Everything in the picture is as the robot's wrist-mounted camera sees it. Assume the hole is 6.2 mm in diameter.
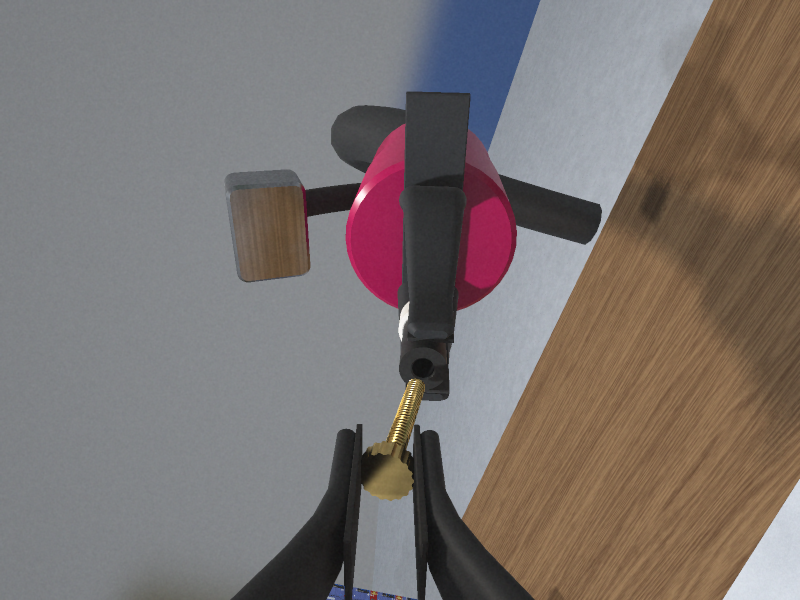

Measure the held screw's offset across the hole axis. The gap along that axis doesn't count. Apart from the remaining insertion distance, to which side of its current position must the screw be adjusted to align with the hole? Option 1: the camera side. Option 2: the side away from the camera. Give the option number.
1
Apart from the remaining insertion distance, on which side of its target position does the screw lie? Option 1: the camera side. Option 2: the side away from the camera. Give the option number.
2
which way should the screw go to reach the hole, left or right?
right
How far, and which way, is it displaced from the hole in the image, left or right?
1.6 mm left
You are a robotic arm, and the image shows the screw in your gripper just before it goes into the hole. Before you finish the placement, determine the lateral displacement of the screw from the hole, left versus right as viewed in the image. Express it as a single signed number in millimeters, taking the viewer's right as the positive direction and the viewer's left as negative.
-1.6 mm
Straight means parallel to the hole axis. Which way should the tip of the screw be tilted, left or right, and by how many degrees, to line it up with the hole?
Left, 8.8 degrees
